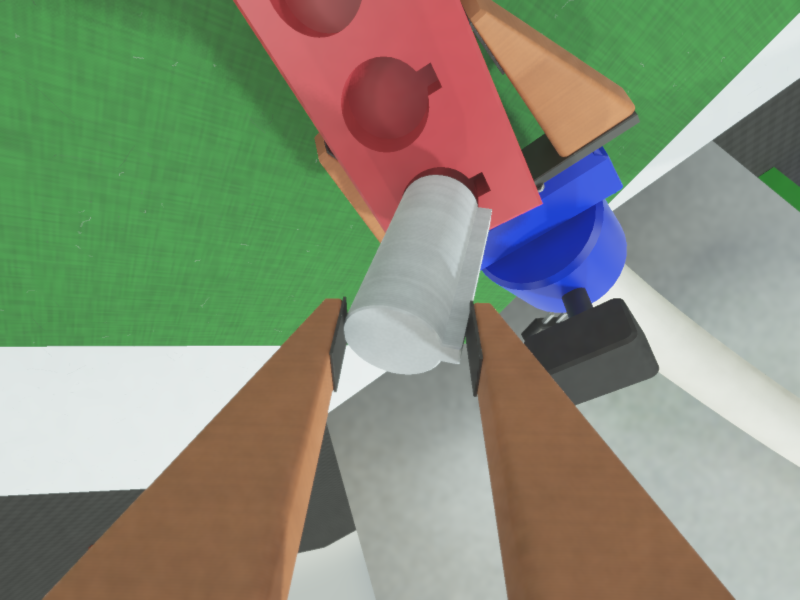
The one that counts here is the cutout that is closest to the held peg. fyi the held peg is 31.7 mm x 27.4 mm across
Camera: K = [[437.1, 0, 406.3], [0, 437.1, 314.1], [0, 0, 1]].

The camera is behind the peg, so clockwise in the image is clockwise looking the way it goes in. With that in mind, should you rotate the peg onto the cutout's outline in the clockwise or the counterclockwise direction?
Rotate it in the counterclockwise direction.

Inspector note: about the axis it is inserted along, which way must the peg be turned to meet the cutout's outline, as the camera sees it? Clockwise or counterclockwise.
counterclockwise

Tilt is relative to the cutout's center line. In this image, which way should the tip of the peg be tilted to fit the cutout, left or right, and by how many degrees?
Left, 15 degrees

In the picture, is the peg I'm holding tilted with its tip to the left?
No

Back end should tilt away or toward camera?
toward
